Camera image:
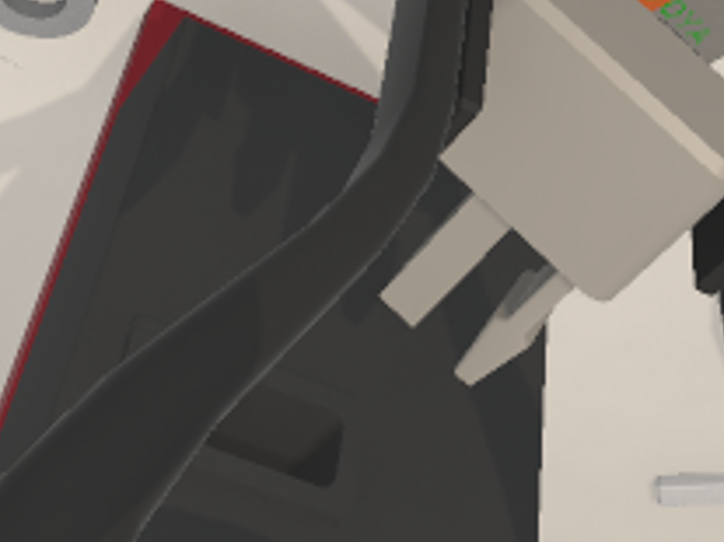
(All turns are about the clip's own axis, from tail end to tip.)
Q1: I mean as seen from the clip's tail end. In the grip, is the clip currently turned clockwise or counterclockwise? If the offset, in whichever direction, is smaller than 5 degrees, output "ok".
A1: clockwise

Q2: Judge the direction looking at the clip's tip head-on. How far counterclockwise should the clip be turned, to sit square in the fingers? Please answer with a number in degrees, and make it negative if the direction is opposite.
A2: -26.1
